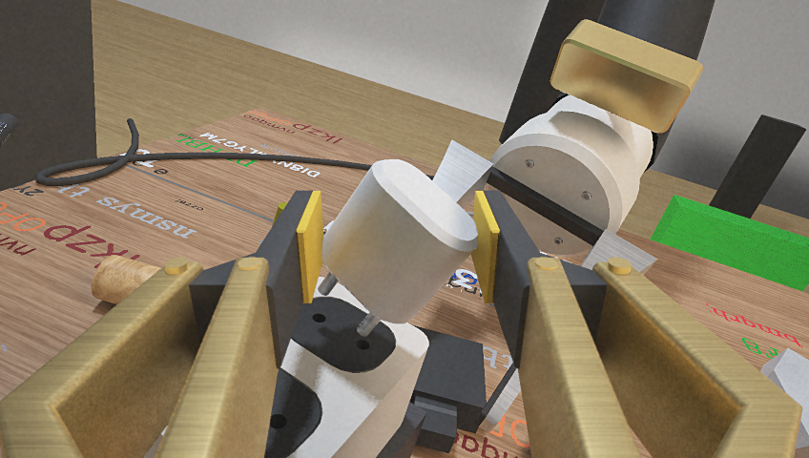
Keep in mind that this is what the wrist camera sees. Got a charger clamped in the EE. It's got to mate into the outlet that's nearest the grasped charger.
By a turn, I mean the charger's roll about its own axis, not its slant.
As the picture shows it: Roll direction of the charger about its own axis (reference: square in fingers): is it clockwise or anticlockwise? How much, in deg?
clockwise, 32°
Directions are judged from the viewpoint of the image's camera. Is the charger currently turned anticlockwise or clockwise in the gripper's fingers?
clockwise
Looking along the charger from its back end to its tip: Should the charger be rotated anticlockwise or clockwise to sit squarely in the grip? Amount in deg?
anticlockwise, 32°
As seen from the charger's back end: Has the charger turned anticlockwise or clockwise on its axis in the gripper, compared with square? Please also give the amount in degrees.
clockwise, 32°
